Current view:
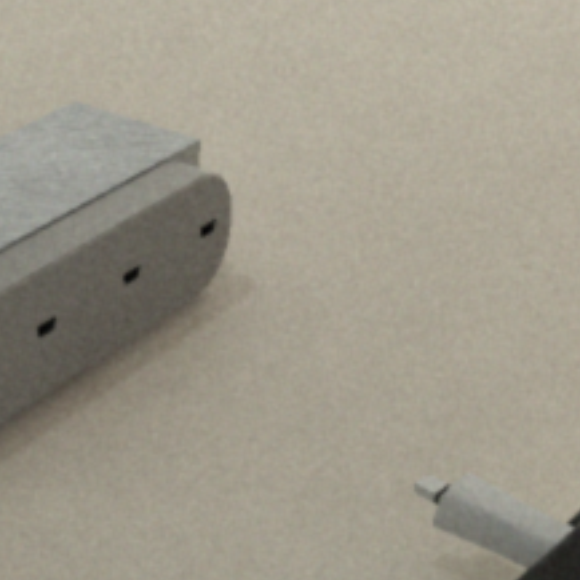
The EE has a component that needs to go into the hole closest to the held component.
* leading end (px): (419, 483)
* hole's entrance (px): (46, 327)
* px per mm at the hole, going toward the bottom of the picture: 6.7
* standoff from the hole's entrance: 63 mm
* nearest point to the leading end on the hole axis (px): (420, 475)
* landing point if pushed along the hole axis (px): (46, 334)
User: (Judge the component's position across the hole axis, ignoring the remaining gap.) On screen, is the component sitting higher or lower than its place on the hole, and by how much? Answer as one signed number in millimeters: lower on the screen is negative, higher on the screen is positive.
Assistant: -1 mm
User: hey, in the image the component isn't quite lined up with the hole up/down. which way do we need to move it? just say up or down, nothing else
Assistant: up
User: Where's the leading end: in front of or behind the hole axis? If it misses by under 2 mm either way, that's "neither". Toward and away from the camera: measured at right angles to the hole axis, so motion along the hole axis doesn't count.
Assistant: neither
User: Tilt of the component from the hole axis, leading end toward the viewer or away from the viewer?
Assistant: toward
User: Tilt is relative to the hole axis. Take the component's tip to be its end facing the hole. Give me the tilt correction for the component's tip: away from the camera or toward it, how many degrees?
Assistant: Away from the camera, 4°
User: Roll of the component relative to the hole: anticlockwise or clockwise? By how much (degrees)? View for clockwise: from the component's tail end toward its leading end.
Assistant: Hard to tell from this view: somewhere between 20 degrees clockwise and 21 degrees anticlockwise. A closer look or another angle would help.
